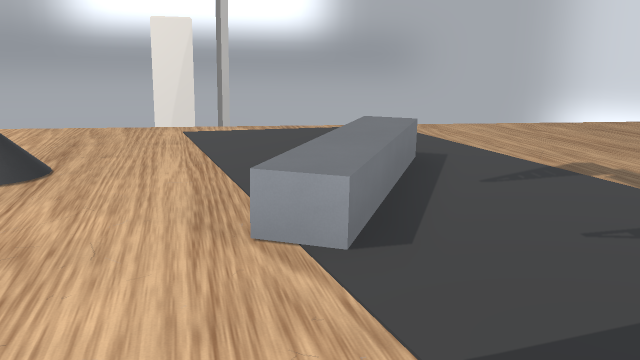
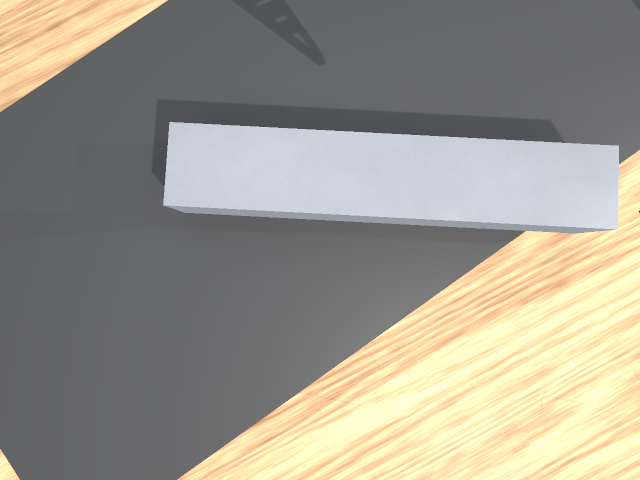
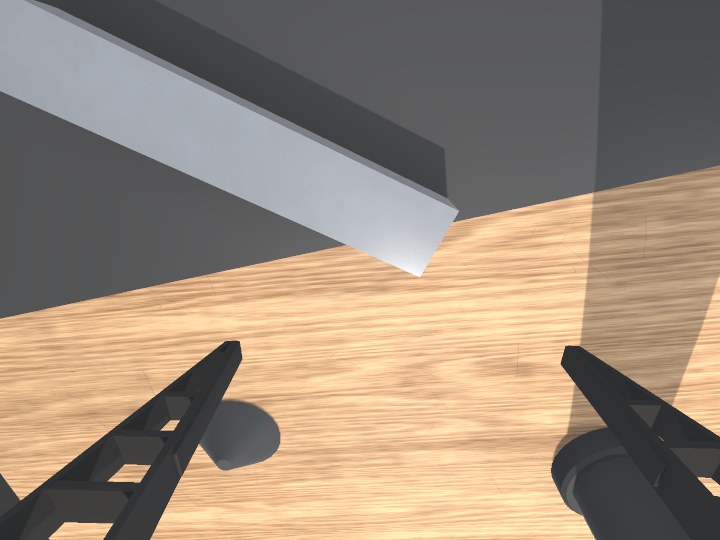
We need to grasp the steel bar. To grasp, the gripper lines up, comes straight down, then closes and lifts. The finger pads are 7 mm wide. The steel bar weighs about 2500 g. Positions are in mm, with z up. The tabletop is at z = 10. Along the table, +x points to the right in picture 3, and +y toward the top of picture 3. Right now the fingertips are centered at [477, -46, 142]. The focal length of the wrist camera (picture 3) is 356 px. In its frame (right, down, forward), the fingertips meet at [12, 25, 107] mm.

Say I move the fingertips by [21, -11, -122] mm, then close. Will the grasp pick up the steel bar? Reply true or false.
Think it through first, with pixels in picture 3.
Open fingertips: [340, 246] and [494, 247]
Their height above the table: 10 mm
Way in: clear.
The fingers overlap it by 21 mm from their tips.
They meet a corner or a slope.
That's too steep for friction to hold.
Answer: false

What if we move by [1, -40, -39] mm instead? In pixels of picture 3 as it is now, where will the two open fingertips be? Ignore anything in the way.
[284, 370] and [500, 374]
